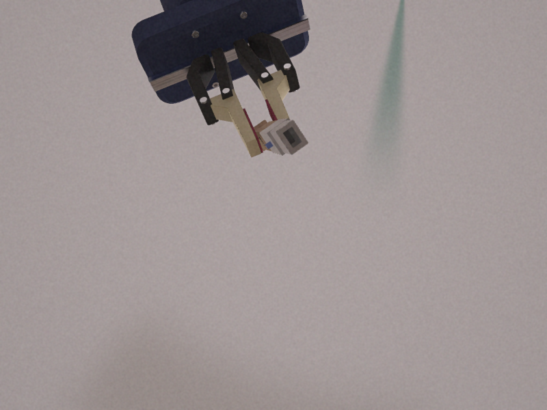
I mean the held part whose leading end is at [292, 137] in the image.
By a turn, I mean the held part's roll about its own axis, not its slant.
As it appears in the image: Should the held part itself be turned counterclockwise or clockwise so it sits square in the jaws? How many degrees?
clockwise, 13°
